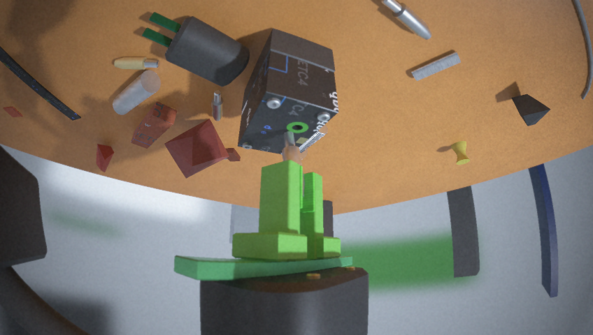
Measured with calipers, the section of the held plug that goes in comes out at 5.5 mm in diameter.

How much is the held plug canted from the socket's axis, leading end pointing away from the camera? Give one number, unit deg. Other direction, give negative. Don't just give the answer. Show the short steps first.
If it were straight, the held plug would be seen about 61° from end-on
It's seen about 57° from end-on
Its back end leans 61 - 57 = 4° towards the camera, so its leading end points away from the camera
Answer: 4

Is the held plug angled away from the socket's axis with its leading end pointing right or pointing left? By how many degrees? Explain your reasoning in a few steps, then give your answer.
Leading end at (288, 133)
10 mm back along its center line: (290, 148)
If it were straight, that would be at (287, 149)
The difference has a component of 2.6 px right
At about 1.87 px/mm, that's 2.6 / 1.87 = 1.4 mm
Its back end leans asin(1.4 / 10) = 8° that way, so its leading end points left
Answer: 8 degrees left

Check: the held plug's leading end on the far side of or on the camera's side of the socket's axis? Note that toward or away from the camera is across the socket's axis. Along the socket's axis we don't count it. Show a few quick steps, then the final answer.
Leading end at (288, 133), socket at (297, 127)
Gap along the axis ≈ 1.4 mm
Pushed straight in, it lands at (288, 130)
Its miss has a component of 3.4 px away from the camera
Scale that way ≈ 0.9 px/mm
Offset = 3.4 / 0.9 = 3.8 mm
Answer: Far side
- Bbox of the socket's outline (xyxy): [292, 124, 302, 130]
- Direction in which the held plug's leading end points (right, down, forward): [-0.13, -0.90, 0.41]
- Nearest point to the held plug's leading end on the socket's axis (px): (297, 129)
